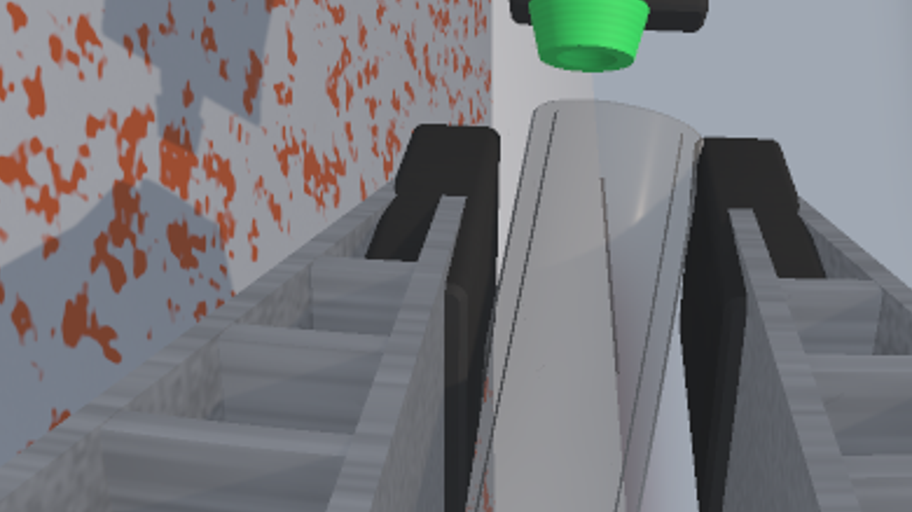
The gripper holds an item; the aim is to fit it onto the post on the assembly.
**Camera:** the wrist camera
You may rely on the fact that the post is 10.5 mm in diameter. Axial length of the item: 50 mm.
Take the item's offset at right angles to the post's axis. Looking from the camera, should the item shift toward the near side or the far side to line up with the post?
Far side
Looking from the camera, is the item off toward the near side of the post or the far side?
Near side
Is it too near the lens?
Yes
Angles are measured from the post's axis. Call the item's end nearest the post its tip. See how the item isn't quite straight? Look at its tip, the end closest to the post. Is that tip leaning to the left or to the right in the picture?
Right
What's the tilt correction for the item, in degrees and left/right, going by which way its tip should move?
8° left
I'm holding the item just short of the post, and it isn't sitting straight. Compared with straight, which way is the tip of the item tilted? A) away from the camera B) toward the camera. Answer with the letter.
A
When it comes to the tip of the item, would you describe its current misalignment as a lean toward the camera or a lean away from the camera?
Away
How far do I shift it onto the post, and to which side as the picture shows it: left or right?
3 mm to the left
